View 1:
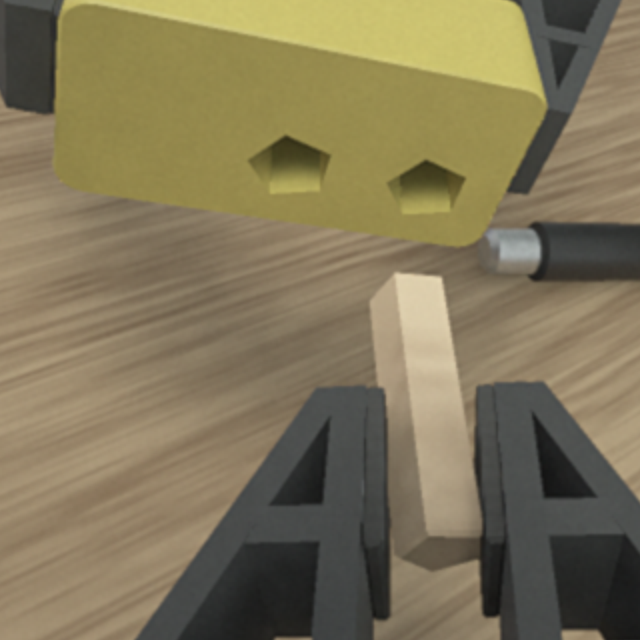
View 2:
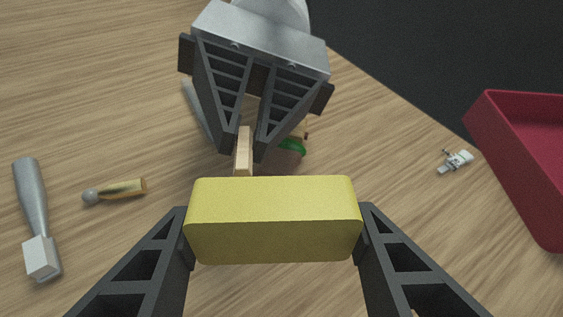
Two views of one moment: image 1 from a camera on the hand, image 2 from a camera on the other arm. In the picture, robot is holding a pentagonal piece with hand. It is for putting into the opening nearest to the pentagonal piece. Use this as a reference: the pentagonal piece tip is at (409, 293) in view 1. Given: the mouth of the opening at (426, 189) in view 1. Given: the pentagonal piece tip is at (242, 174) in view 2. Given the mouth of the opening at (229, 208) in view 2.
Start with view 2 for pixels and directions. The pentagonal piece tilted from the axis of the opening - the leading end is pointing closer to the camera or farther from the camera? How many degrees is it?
1° farther
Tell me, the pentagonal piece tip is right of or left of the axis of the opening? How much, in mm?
3.1 mm right
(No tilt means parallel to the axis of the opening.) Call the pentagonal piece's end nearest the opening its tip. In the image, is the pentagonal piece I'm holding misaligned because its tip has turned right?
Yes
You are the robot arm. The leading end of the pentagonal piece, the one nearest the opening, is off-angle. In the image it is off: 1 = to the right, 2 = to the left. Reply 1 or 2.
1
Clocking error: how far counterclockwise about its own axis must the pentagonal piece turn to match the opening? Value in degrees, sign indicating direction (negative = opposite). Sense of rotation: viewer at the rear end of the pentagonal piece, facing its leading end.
-20
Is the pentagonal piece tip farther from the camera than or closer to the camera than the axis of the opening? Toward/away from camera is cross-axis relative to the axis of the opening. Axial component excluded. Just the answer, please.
closer
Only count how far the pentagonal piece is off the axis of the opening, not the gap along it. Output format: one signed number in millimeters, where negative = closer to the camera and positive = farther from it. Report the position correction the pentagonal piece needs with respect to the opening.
0.7
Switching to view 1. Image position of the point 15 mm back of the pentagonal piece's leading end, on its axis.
(426, 423)
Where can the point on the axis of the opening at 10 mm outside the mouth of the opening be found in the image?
(434, 256)
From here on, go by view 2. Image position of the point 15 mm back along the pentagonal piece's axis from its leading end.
(243, 148)
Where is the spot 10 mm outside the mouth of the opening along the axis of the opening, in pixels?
(232, 185)
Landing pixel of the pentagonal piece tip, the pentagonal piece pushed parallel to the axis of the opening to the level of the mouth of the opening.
(239, 207)
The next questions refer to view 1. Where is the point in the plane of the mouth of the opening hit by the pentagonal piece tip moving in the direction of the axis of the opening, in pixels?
(399, 184)
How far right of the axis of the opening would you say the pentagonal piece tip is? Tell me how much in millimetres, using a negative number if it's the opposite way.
-2.9
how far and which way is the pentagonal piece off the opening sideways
2.9 mm left
